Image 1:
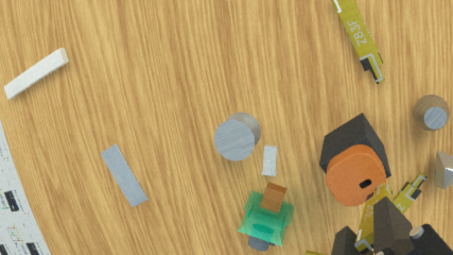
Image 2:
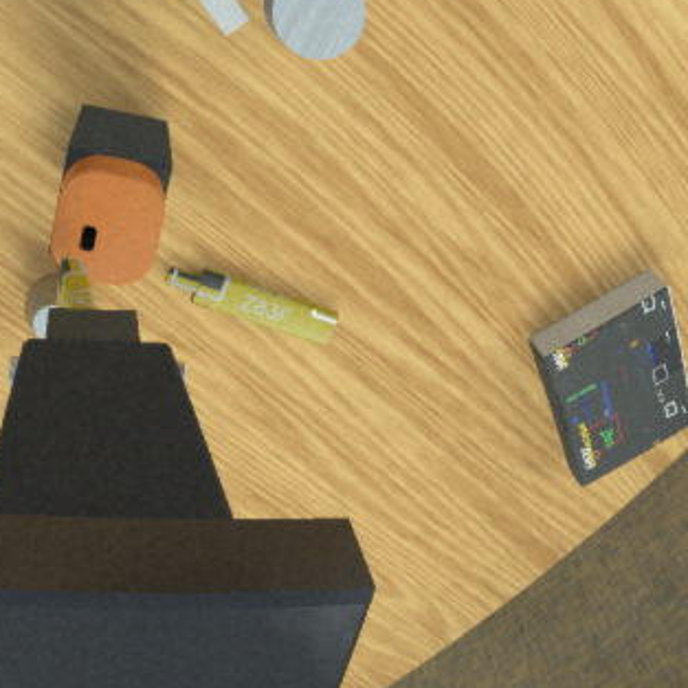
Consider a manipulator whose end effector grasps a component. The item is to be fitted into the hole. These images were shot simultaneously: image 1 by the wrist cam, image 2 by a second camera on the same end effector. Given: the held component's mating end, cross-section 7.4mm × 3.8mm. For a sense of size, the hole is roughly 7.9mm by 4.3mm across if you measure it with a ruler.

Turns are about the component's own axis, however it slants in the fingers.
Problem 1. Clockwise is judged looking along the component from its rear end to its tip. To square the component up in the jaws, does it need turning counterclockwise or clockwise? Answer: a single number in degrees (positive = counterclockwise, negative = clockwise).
4
